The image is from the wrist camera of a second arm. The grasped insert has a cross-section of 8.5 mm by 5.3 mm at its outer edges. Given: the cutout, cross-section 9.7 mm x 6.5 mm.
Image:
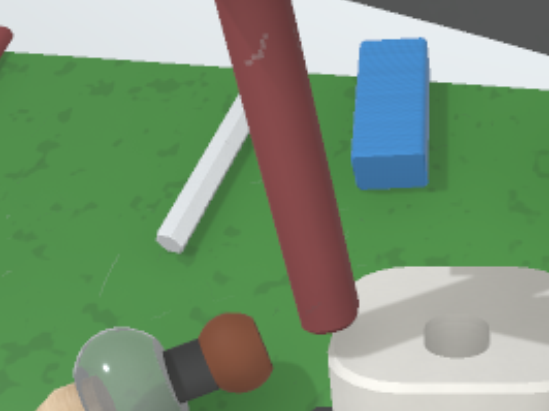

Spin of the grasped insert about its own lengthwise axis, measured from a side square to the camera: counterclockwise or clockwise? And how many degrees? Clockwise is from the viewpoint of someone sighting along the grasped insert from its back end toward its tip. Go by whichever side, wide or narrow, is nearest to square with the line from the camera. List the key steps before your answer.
Across its tip, its midline runs from (309, 321) to (354, 314)
Square to the camera, that would run from (309, 323) to (354, 313)
So it's rolled about 10° clockwise
So: Clockwise, 10°

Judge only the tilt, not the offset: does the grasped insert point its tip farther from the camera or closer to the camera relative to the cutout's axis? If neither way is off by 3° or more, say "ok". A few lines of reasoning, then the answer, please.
If it were straight, the grasped insert would be seen about 64° from end-on
It's seen about 69° from end-on
Its back end leans 69 - 64 = 5° farther from the camera, so its tip points closer to the camera
So: Closer

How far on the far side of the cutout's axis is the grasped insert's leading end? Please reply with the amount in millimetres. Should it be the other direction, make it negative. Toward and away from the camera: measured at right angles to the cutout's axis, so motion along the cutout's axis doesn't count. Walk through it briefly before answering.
Tip at (332, 318), cutout at (457, 334)
Gap along the axis ≈ 2.6 mm
Pushed straight in, it lands at (334, 341)
Its miss has a component of 2.9 px closer to the camera
Scale that way ≈ 4.69 px/mm
Offset = 2.9 / 4.69 = 0.6 mm
So: -0.6

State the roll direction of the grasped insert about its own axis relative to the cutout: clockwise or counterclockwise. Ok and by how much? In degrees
Counterclockwise, 3°

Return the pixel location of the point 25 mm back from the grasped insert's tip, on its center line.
(261, 29)

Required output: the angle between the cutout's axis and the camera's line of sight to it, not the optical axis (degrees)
63°
